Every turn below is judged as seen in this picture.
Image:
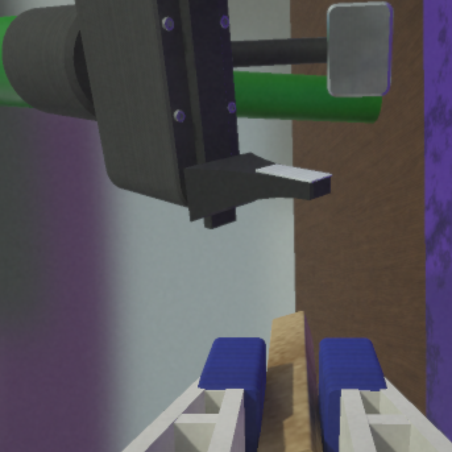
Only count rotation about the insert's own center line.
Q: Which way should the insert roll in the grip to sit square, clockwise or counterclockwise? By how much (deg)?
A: Clockwise, 17°
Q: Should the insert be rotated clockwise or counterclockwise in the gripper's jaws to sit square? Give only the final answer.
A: Clockwise
